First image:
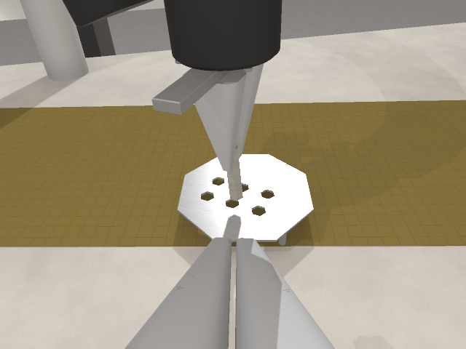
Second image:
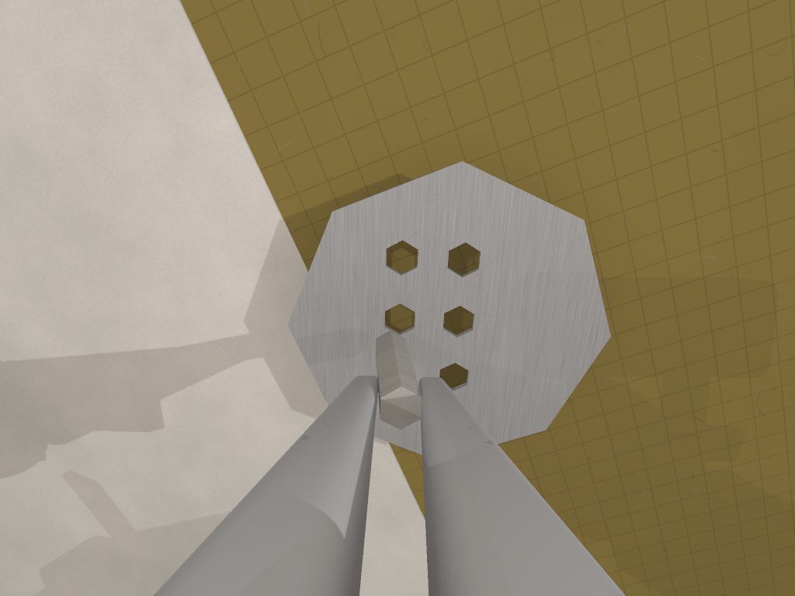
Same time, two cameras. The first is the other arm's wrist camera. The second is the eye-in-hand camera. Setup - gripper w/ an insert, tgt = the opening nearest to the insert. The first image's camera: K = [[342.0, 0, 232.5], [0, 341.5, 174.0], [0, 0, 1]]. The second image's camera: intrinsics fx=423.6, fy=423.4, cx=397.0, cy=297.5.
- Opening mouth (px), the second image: (399, 319)
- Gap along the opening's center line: 10.3 mm
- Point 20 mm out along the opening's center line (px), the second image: (399, 347)
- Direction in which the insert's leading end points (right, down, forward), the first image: [0.10, 0.85, 0.51]
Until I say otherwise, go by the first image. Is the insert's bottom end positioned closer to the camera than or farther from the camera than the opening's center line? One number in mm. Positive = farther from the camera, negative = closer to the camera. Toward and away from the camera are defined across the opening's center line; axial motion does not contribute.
-4.4
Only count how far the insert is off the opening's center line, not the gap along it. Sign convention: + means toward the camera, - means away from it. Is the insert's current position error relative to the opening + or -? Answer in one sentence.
The error is +.
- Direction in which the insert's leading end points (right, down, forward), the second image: [-0.08, -0.23, 0.97]
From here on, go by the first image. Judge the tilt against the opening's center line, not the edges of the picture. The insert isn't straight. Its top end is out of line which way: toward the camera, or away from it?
away
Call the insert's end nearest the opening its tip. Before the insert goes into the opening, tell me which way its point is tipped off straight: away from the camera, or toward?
Toward
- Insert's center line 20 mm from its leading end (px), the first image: (233, 172)
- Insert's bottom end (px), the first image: (236, 196)
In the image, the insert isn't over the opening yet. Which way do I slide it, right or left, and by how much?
Left, 3.1 mm
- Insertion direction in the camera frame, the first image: [0.03, 0.78, 0.62]
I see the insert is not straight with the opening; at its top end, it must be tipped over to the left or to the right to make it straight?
It must be tipped to the right.
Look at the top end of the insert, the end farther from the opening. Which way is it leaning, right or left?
Left
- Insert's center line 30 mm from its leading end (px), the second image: (397, 389)
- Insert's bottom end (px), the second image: (390, 346)
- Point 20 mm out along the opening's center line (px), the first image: (231, 182)
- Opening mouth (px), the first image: (232, 203)
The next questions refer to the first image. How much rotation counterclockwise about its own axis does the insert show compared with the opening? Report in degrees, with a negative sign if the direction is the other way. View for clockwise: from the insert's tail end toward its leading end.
0.7
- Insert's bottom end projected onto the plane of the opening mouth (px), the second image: (391, 332)
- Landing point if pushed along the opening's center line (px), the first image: (236, 207)
